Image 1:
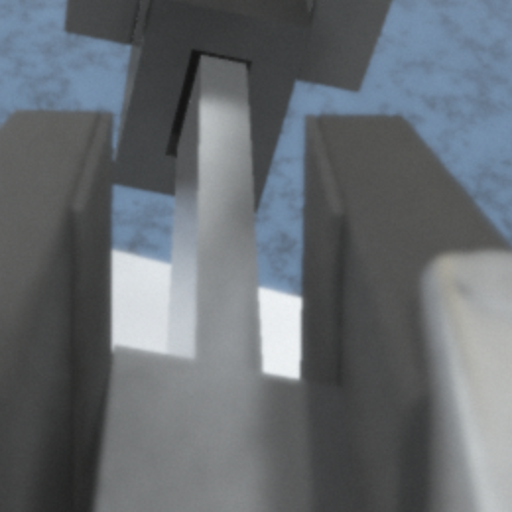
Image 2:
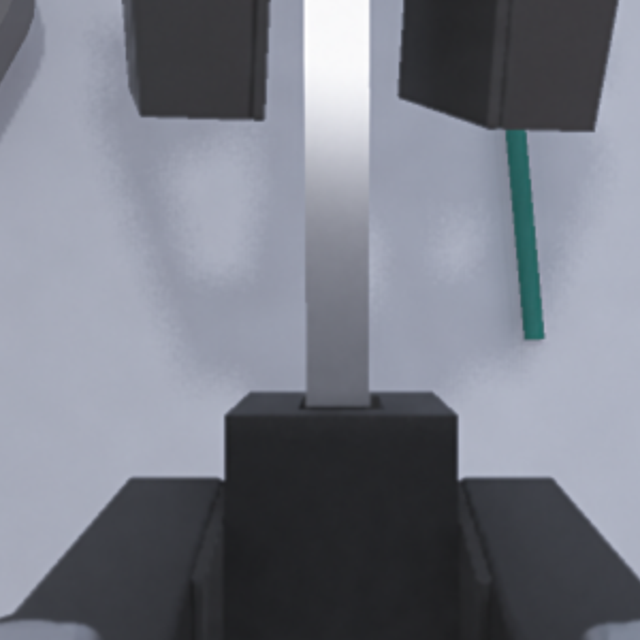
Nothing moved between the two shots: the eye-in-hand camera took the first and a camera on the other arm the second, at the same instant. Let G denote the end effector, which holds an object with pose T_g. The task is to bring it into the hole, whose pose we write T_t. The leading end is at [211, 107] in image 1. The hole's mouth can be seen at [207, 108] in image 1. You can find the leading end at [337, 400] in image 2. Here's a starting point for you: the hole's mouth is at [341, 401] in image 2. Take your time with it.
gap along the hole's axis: 0.2 mm
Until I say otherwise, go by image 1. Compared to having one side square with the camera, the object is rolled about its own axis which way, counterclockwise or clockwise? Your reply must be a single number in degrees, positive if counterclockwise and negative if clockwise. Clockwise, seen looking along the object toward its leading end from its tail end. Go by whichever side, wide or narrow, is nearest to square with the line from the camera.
-13
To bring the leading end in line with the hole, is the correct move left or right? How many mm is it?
0.3 mm left
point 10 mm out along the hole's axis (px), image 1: [207, 174]
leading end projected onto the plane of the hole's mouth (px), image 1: [211, 106]
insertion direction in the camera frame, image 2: [0.00, 1.00, -0.04]
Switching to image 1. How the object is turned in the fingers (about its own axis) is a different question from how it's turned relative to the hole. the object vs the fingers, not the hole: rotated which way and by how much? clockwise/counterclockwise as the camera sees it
clockwise, 12°
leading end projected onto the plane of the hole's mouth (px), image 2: [337, 402]
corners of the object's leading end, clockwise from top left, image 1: [201, 55], [246, 64], [220, 157], [177, 148]
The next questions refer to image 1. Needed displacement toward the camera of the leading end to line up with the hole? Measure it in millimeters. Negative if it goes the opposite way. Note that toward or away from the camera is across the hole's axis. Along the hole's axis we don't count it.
-0.3
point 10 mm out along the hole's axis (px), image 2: [341, 260]
